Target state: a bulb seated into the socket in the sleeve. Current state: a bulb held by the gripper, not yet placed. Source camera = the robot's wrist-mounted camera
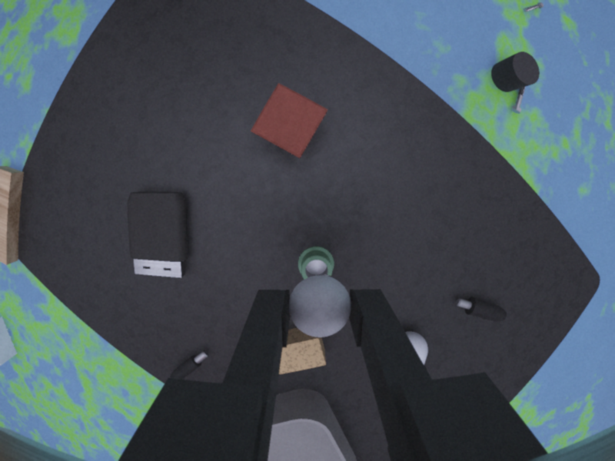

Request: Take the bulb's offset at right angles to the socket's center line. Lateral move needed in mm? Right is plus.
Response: -3.8 mm
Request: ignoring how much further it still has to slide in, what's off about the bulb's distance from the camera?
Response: it's too close
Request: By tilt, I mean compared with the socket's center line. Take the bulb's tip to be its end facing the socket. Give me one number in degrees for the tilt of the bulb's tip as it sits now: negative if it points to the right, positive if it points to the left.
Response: -8°
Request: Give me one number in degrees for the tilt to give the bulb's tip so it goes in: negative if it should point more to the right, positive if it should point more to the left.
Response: +8°
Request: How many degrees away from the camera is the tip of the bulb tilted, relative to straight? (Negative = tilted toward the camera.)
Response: 3°
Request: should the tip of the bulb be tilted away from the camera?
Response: no
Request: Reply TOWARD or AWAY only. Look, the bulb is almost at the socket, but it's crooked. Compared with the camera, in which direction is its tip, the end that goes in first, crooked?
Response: AWAY
